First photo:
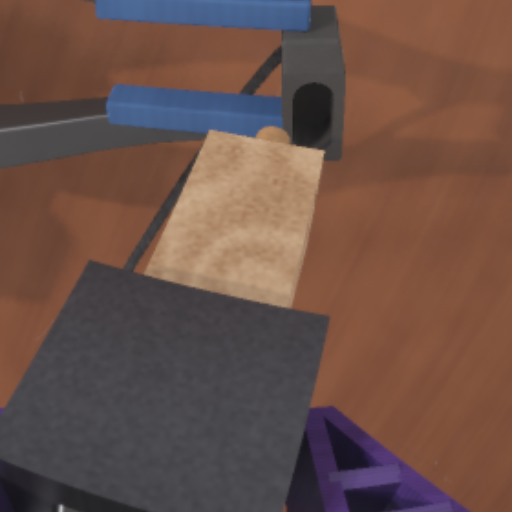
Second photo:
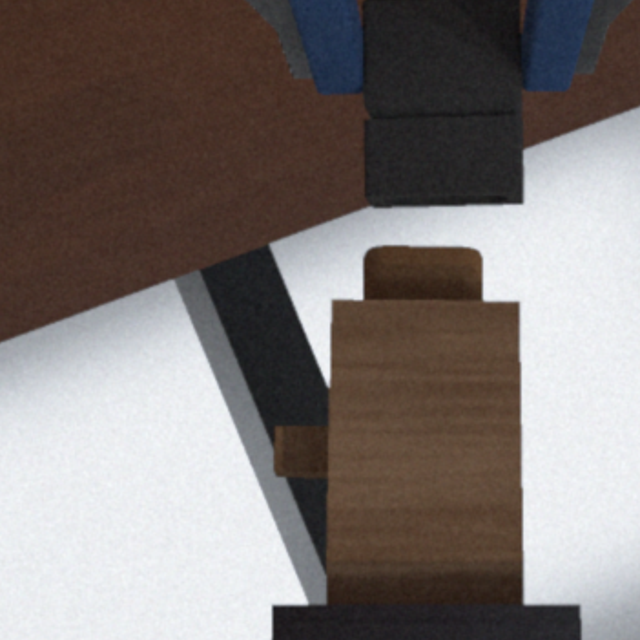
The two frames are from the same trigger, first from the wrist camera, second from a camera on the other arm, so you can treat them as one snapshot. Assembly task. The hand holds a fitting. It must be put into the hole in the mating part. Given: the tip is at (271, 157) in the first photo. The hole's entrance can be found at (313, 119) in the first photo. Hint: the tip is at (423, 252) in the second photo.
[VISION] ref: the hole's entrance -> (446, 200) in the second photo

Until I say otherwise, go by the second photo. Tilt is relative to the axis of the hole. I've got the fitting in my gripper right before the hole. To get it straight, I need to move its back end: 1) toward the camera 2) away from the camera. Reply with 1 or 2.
2
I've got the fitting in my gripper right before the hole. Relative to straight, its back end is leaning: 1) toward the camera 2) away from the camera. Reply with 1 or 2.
1
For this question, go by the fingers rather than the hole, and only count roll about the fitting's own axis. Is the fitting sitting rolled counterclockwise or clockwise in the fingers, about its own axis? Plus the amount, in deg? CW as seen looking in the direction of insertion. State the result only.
0°
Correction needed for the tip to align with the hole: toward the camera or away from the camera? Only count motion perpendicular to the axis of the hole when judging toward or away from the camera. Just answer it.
Away
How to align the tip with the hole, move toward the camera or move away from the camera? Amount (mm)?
Away, 7 mm
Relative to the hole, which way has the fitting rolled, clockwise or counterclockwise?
Clockwise
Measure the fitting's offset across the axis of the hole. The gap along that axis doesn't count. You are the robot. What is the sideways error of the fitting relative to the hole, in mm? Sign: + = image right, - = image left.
-3 mm
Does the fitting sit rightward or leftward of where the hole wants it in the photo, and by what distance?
Leftward, 3 mm
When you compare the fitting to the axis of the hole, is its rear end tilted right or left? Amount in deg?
Left, 1°
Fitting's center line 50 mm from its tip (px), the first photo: (171, 439)
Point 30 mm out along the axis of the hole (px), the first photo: (318, 258)
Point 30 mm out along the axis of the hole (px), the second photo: (450, 461)
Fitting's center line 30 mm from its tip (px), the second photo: (422, 524)
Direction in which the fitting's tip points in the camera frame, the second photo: [0.00, -0.97, 0.23]
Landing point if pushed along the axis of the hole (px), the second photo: (422, 192)
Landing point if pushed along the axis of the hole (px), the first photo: (272, 131)
